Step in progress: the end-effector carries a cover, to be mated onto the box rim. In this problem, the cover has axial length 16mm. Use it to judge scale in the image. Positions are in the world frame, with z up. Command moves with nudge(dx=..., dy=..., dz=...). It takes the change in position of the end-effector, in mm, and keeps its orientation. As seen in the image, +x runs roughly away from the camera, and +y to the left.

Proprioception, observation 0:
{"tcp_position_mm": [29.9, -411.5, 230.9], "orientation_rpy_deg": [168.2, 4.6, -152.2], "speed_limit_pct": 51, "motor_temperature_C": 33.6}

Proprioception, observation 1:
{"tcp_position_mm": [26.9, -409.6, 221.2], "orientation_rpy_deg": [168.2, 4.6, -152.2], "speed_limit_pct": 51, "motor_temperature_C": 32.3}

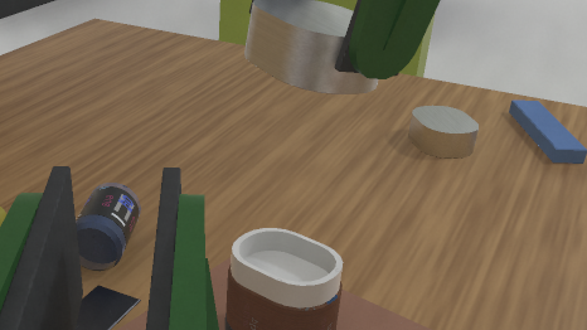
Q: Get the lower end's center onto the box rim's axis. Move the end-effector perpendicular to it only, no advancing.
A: nudge(dx=6.3, dy=0.3, dz=0.0)
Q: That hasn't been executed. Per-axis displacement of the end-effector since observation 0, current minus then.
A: [-3.0, 1.9, -9.7]
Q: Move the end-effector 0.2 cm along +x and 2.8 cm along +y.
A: nudge(dx=2.0, dy=28.0, dz=0.0)
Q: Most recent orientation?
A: [168.2, 4.6, -152.2]
